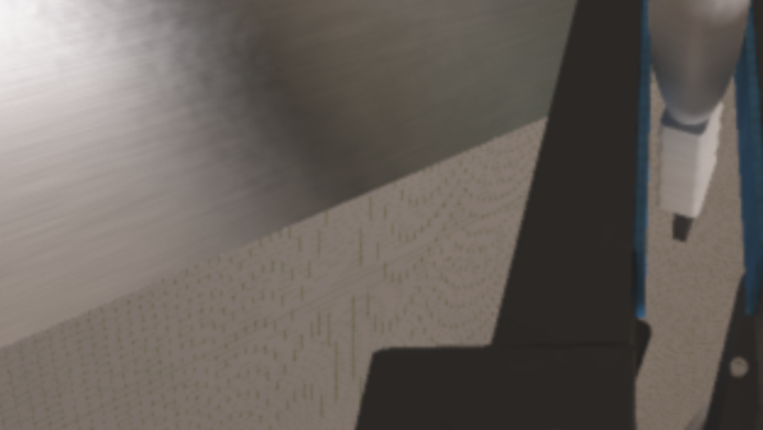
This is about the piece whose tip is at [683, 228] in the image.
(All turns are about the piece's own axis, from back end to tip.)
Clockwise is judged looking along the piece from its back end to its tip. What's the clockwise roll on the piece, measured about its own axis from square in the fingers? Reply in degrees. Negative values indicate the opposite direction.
18

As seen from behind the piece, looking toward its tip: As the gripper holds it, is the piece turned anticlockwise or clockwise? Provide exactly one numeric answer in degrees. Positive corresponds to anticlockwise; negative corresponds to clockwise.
-18
